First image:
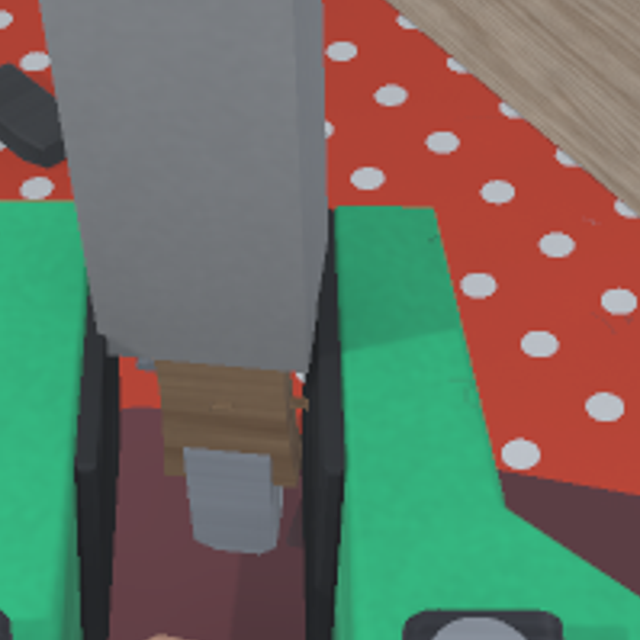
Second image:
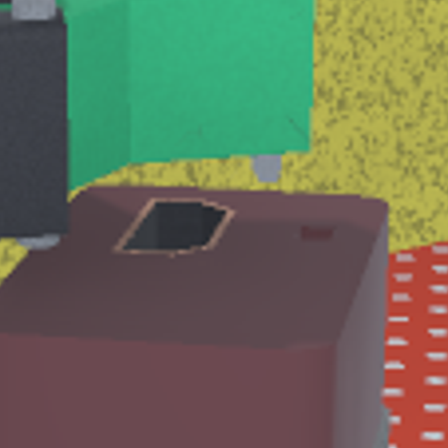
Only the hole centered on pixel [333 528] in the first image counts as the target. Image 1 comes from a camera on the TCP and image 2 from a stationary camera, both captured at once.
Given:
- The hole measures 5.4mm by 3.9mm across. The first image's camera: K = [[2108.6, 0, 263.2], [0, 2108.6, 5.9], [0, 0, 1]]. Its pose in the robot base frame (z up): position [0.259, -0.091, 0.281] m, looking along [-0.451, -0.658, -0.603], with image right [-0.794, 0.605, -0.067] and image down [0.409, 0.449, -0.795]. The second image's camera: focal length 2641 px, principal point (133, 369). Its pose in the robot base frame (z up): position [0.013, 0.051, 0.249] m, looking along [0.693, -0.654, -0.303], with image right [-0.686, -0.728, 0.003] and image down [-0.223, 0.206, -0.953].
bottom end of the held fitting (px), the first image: (240, 537)
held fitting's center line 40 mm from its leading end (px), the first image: (197, 93)
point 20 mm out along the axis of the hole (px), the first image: (317, 305)
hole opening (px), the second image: (315, 233)
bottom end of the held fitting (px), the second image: (269, 179)
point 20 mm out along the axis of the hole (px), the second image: (319, 57)
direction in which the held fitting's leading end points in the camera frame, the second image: [0.14, 0.93, 0.34]
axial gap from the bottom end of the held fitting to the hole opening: 5.0 mm
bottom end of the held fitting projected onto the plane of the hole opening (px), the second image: (268, 222)
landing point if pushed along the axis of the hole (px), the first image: (246, 590)
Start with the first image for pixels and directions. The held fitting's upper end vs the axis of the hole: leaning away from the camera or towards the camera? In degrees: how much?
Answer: towards, 8°
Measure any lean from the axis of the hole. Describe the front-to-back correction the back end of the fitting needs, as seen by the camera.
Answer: Leaning away from the camera
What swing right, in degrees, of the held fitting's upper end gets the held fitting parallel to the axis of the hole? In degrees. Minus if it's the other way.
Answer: -1
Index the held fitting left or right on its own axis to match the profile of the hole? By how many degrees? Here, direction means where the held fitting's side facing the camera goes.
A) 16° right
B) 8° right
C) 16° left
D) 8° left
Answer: D
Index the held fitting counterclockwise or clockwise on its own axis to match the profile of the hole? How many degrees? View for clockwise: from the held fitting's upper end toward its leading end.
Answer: clockwise, 8°
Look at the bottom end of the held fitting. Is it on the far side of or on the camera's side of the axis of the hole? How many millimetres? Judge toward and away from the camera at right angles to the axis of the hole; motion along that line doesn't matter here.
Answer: camera's side, 4.1 mm
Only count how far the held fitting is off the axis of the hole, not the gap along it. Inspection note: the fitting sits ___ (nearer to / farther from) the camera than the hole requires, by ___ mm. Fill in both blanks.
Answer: Nearer to, 4.1 mm
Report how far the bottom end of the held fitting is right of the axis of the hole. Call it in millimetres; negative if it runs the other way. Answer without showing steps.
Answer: -5.8
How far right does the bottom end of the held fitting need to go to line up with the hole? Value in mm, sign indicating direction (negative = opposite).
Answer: 5.8
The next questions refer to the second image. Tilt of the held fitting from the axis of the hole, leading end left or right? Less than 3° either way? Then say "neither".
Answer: right
